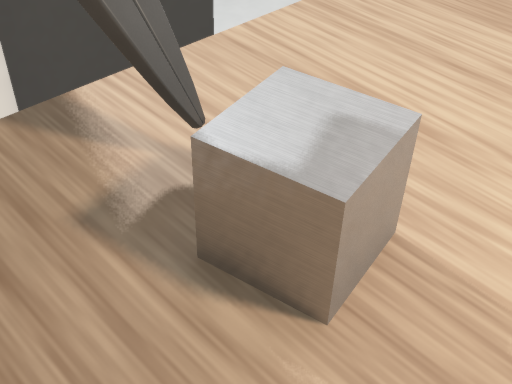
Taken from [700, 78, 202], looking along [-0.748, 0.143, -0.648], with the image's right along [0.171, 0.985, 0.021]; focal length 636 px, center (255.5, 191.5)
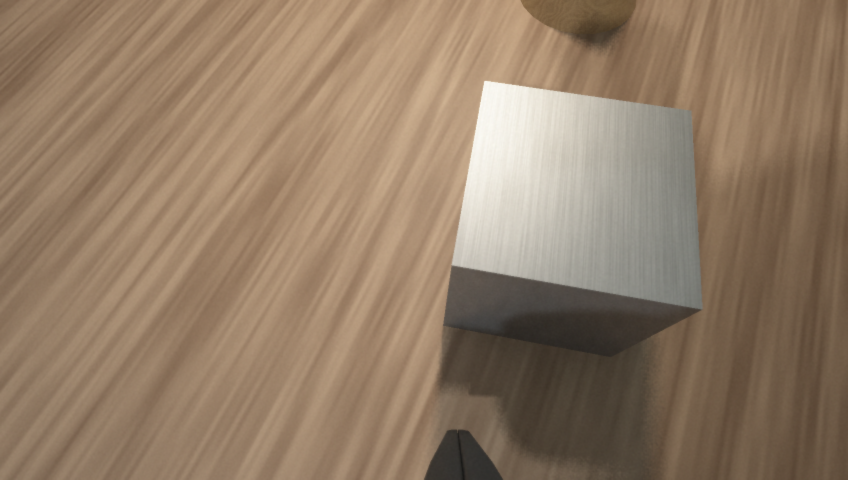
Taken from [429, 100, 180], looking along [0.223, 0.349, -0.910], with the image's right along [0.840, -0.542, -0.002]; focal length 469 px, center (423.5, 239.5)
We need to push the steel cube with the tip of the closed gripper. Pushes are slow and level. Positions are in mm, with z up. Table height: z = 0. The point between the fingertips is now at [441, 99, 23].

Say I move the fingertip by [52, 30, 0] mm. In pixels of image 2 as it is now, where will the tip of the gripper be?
[530, 272]

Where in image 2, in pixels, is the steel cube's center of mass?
[552, 230]

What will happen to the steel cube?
It slides along with almost no turn.
